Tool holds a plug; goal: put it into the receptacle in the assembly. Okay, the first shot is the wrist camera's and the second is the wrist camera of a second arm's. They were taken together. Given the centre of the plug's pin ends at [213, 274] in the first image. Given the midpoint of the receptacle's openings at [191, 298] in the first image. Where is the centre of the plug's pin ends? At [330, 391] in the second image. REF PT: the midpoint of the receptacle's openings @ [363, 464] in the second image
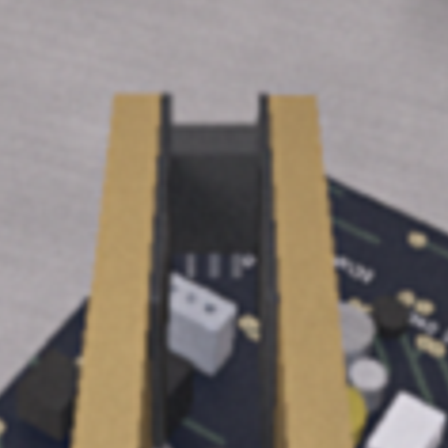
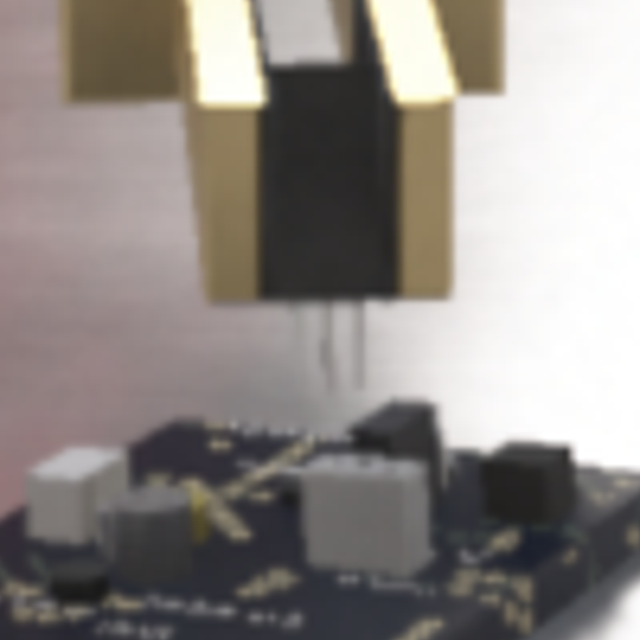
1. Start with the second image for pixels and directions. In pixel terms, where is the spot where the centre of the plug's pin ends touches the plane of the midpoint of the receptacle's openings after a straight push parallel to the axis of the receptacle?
[334, 461]
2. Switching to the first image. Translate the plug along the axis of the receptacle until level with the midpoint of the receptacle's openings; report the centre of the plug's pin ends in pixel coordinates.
[211, 308]
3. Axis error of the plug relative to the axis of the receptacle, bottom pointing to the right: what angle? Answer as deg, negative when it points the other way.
2
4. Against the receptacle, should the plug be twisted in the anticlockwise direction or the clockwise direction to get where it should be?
clockwise
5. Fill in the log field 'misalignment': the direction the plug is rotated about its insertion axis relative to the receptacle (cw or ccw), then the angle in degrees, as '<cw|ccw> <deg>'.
ccw 32
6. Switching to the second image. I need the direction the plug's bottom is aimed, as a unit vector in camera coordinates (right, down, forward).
[0.02, 1.00, -0.05]
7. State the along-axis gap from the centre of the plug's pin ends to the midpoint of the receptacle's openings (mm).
5.9
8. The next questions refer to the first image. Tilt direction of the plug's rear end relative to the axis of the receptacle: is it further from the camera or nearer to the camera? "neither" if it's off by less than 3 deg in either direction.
Nearer
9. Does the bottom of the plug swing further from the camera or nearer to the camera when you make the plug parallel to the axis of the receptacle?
Nearer
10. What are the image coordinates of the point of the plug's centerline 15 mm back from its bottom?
[214, 203]
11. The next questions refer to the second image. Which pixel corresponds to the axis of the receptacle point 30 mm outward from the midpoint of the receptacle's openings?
[343, 108]
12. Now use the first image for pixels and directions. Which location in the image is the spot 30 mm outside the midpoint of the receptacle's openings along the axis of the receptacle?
[202, 107]
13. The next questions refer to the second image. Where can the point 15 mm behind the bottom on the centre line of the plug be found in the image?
[325, 209]
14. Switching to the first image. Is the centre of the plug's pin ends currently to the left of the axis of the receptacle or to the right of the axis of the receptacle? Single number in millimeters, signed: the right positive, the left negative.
2.4
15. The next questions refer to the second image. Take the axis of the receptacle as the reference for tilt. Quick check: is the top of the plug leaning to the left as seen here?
No.
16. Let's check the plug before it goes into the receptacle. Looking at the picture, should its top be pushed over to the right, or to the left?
Left
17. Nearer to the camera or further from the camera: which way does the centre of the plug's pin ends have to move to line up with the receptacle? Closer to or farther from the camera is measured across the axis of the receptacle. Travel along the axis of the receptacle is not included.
Nearer
